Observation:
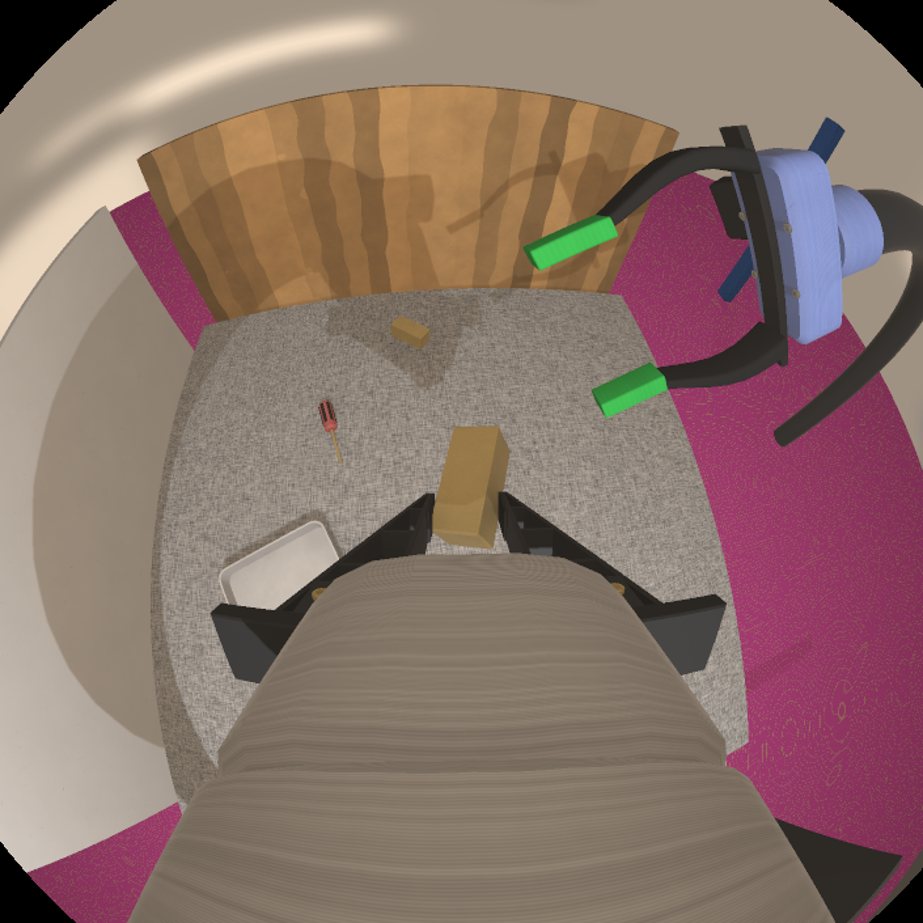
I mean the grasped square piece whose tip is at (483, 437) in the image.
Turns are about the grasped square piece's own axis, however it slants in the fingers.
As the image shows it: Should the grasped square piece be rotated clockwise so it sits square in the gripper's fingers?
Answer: yes
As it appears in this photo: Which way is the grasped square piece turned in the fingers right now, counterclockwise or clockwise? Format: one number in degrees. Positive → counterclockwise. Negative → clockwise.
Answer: 19
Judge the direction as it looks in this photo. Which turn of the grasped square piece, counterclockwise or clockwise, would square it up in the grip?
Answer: clockwise
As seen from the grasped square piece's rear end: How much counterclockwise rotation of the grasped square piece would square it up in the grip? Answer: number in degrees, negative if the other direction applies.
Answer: -19
